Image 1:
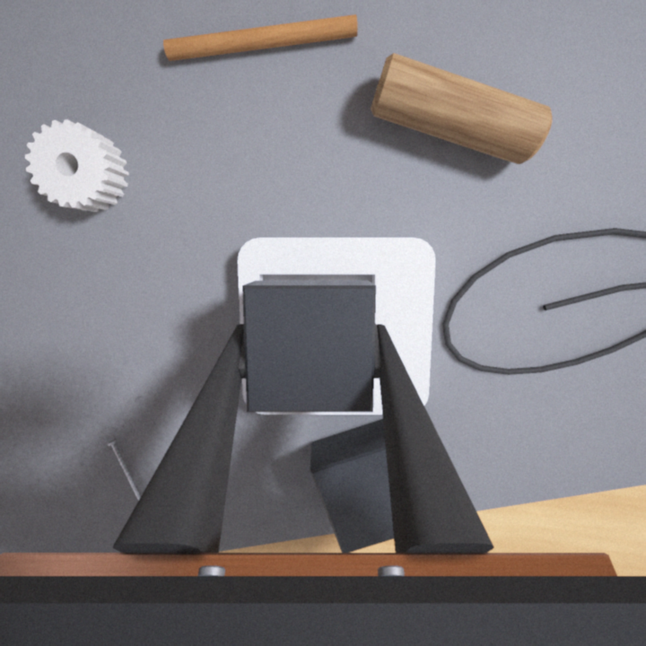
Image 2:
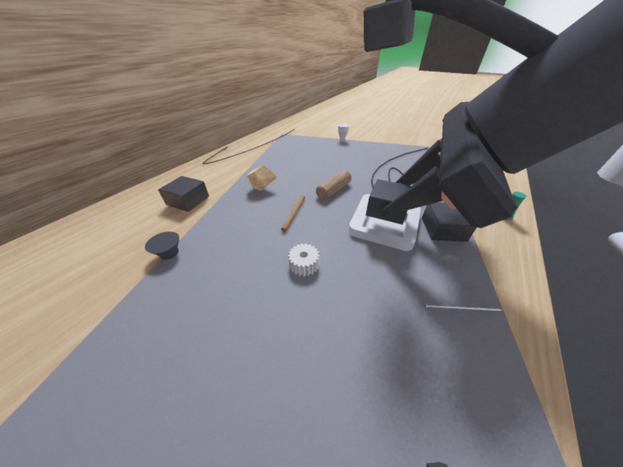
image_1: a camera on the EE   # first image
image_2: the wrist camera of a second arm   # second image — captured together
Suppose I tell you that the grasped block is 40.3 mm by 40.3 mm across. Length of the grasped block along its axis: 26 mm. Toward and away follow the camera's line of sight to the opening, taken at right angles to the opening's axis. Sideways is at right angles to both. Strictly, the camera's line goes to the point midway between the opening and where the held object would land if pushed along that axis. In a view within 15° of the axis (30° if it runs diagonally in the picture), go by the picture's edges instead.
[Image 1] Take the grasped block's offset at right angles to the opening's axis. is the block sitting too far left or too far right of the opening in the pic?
too far left
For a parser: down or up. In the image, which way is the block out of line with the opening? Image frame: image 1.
up
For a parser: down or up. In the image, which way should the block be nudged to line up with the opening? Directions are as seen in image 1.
down
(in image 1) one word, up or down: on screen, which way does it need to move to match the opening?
down
